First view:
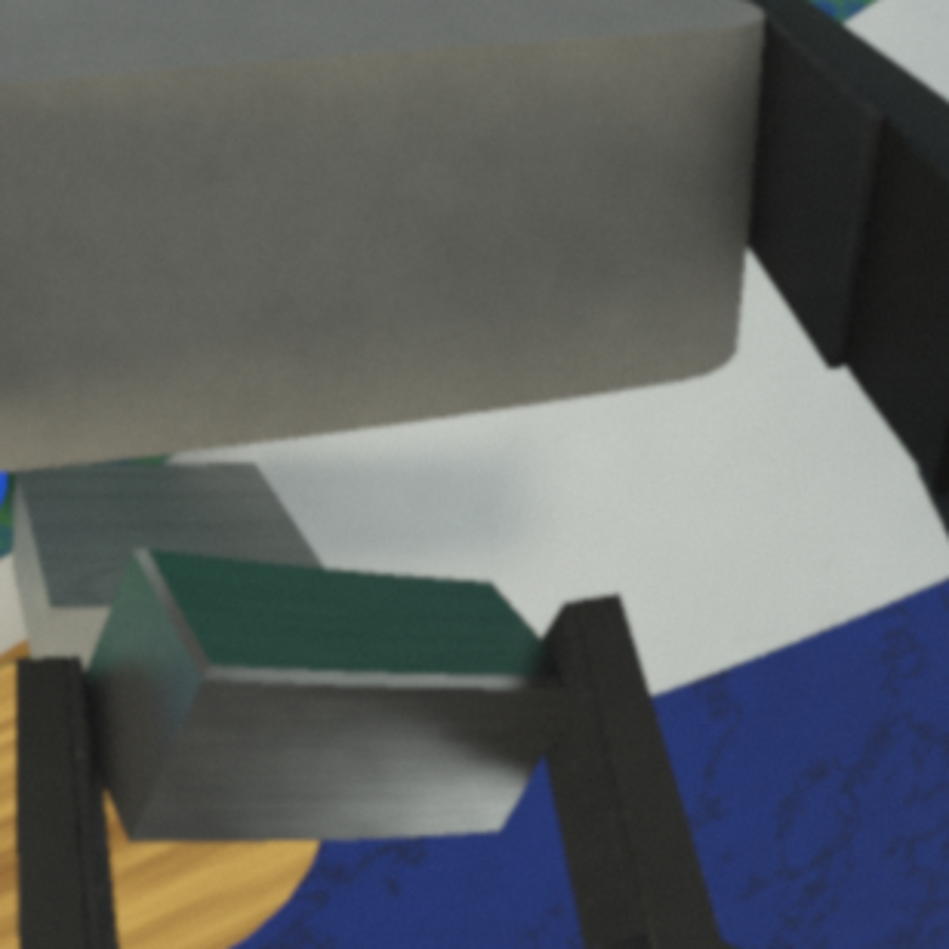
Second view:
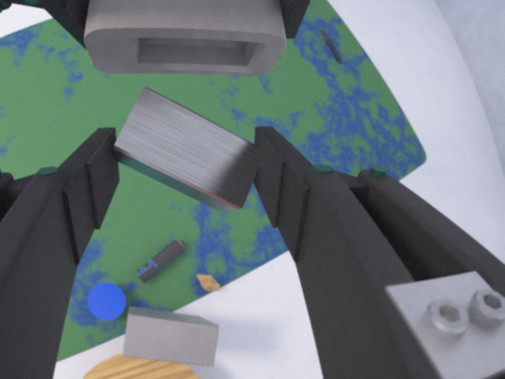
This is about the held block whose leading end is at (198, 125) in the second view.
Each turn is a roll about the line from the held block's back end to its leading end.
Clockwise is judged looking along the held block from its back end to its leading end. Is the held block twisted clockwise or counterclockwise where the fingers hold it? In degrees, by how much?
clockwise, 17 deg
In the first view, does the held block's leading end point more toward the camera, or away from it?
toward
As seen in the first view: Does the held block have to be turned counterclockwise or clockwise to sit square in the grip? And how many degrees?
clockwise, 17 deg
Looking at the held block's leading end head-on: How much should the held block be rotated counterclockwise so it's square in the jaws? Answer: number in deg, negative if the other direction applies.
-17
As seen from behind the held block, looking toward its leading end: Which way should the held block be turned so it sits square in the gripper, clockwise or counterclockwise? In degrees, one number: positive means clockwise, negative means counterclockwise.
-17
